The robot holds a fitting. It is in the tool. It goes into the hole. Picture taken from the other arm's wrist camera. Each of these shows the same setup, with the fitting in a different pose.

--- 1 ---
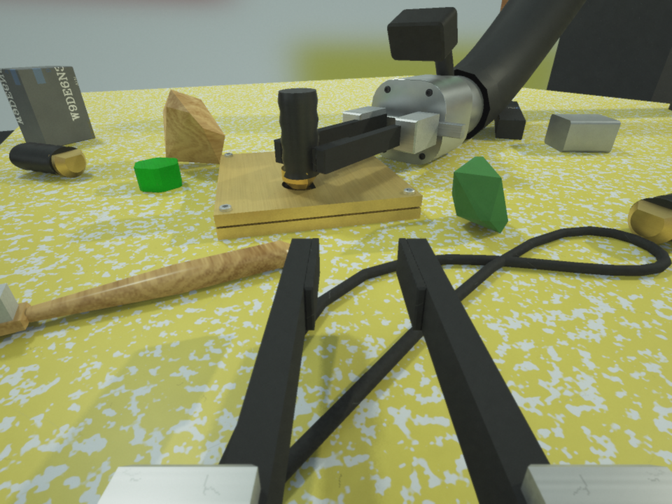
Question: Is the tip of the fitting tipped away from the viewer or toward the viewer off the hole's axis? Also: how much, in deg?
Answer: 0°
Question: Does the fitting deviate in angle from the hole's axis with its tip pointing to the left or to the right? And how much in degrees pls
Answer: 0°
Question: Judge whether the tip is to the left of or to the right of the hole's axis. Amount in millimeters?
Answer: 0 mm
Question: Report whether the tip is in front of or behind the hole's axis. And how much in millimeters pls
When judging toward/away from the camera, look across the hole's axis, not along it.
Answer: in front, 3 mm
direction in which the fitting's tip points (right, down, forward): [0.00, 0.87, 0.50]
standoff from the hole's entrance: 0 mm

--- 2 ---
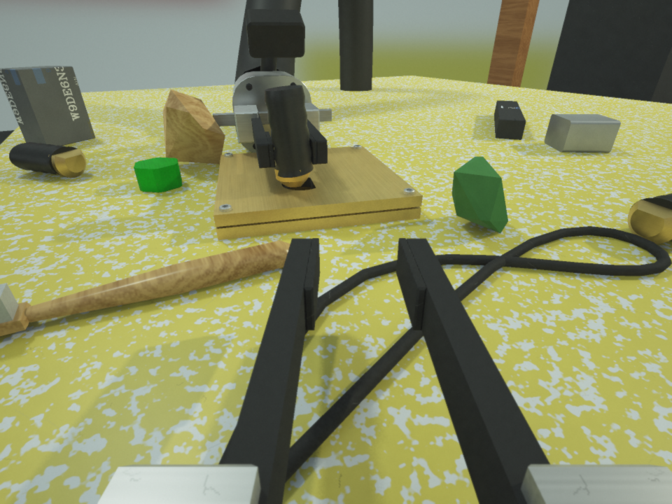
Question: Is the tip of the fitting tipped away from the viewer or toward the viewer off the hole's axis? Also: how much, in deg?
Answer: toward, 1°
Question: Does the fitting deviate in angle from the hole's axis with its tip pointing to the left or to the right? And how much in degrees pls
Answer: right, 4°
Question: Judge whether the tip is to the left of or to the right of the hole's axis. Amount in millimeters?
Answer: left, 3 mm
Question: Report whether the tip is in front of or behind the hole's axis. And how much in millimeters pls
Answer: in front, 3 mm
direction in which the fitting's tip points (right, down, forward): [0.08, 0.87, 0.49]
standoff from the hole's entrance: 1 mm
